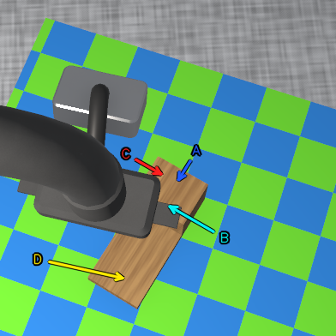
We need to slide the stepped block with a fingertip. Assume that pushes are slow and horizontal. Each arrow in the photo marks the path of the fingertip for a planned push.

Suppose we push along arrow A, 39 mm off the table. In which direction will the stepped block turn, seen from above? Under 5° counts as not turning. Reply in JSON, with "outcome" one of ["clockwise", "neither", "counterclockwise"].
{"outcome": "neither"}
